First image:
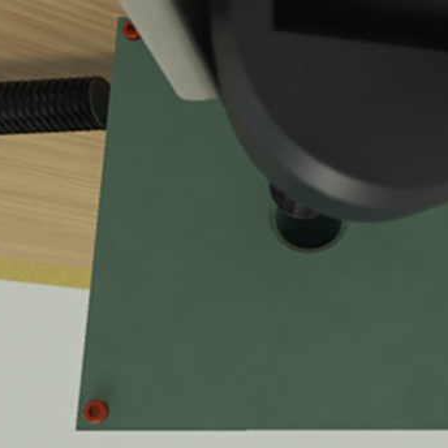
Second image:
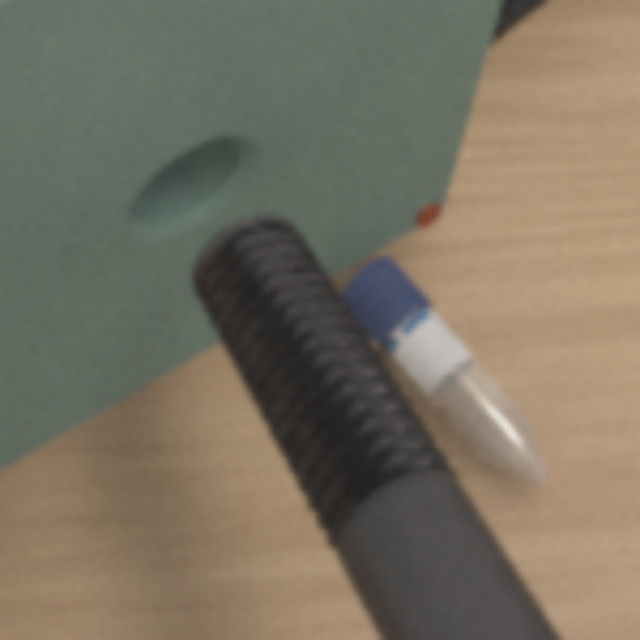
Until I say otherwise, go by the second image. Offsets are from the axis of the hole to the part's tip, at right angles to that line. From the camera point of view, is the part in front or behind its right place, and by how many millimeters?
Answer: Behind, 3.9 mm
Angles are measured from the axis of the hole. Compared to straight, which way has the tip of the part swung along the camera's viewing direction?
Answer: Away from the camera
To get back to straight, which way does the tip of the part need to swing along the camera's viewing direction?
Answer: Toward the camera
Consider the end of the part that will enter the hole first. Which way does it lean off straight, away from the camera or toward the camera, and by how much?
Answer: Away from the camera, 17°
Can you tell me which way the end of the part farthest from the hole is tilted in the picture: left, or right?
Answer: Left
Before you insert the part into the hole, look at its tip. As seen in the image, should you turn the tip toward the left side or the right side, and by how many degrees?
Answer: The left side, 3 degrees
